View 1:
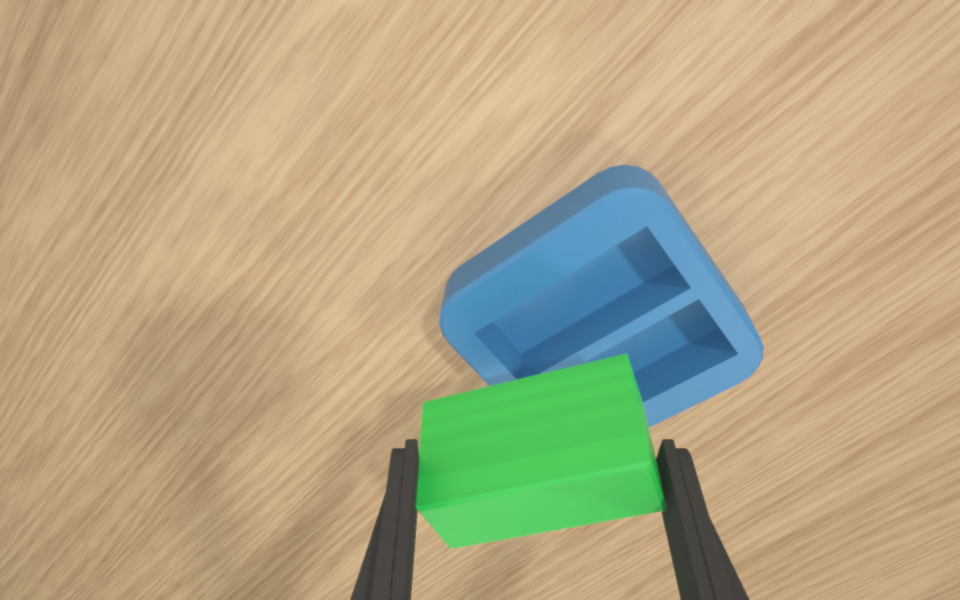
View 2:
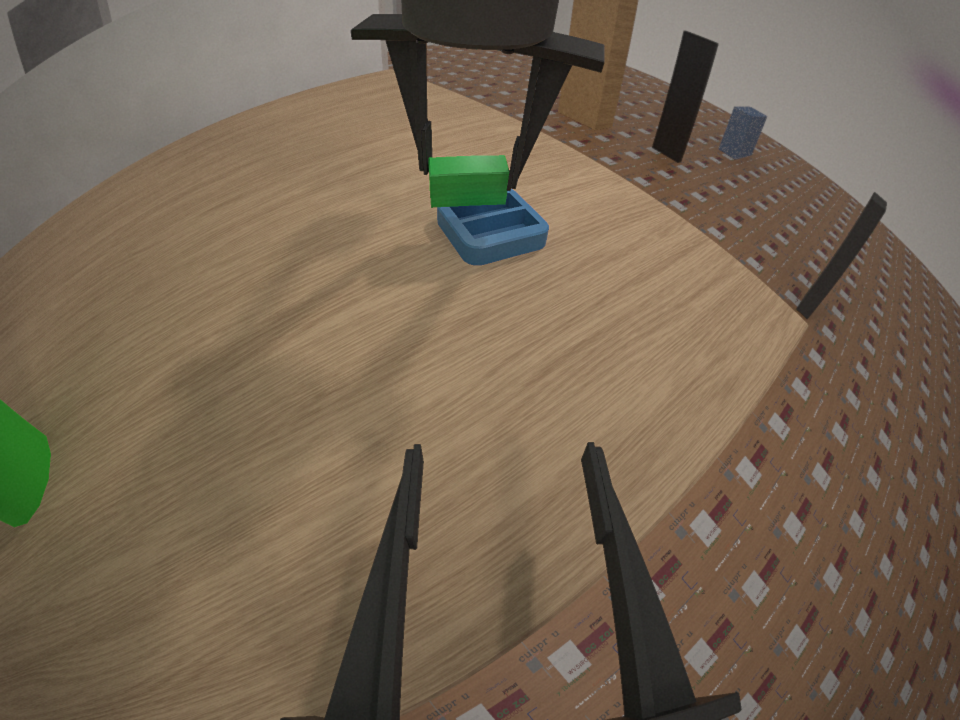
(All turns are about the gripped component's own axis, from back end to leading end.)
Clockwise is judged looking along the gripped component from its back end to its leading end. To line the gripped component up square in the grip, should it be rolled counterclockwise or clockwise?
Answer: clockwise

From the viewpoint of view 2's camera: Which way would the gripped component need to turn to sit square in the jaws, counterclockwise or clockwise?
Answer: clockwise

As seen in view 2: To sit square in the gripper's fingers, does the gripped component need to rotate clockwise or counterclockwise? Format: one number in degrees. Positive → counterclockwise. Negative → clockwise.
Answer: -20
